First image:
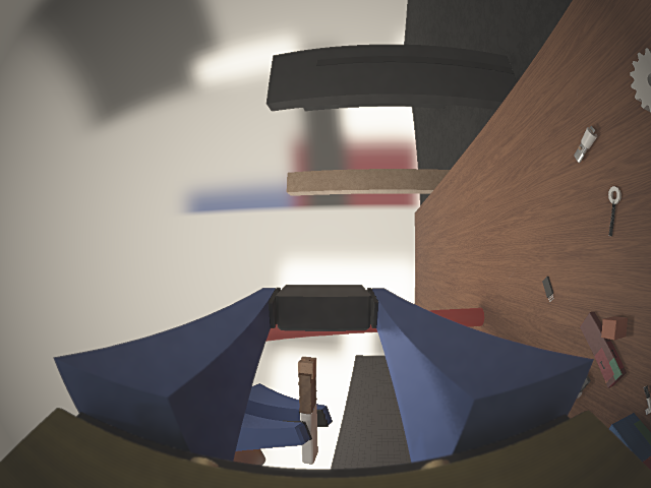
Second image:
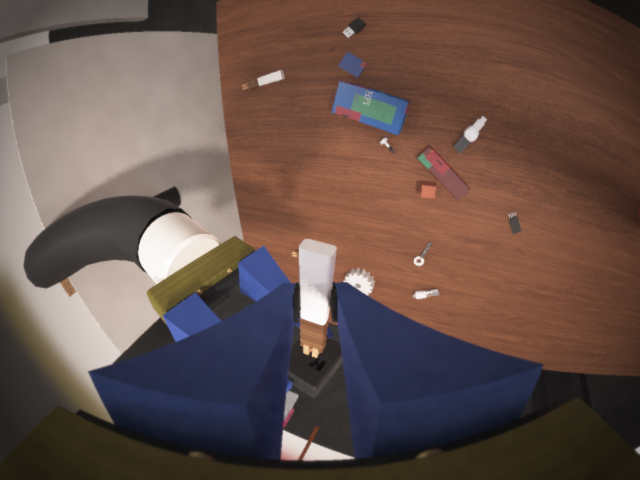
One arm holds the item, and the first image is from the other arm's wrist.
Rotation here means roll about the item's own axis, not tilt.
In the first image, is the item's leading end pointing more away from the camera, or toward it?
toward
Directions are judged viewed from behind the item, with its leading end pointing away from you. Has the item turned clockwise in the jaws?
yes
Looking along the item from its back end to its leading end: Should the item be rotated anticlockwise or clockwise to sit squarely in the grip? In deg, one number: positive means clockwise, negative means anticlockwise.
-22
